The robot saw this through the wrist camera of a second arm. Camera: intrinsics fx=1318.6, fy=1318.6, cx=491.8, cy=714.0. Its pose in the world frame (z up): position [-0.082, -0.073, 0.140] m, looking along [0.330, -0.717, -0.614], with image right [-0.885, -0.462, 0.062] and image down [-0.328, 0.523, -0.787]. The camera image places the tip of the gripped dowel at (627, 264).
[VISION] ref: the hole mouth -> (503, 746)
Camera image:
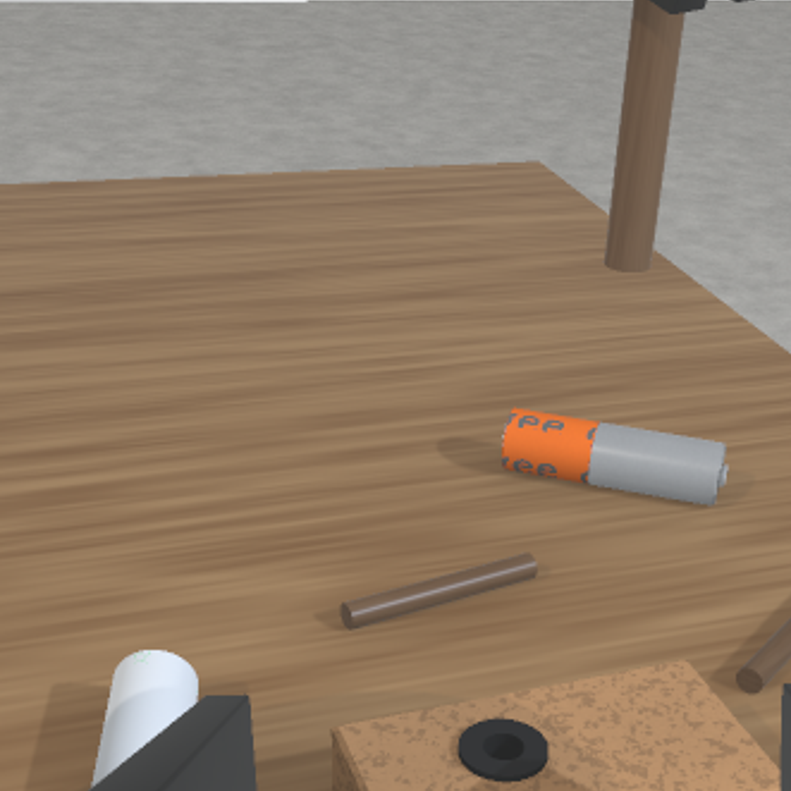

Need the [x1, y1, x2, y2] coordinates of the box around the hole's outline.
[482, 733, 524, 760]

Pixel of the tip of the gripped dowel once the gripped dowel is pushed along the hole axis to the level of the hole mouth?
(567, 737)

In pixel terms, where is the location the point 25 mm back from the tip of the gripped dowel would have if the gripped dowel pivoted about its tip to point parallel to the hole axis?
(657, 26)

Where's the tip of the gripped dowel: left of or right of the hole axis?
Right

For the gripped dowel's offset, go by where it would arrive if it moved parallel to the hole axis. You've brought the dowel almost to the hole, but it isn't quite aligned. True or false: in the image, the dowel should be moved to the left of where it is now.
True

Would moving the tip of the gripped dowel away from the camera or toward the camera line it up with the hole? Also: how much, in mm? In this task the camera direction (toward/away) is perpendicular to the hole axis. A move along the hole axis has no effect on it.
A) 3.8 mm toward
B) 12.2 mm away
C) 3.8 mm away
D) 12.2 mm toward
A

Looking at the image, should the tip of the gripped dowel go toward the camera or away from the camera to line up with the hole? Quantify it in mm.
Toward, 3.8 mm

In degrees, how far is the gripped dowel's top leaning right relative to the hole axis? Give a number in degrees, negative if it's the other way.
0

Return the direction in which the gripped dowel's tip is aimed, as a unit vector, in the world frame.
[0.00, 0.00, -1.00]

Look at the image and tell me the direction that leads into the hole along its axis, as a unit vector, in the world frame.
[0.00, 0.00, -1.00]
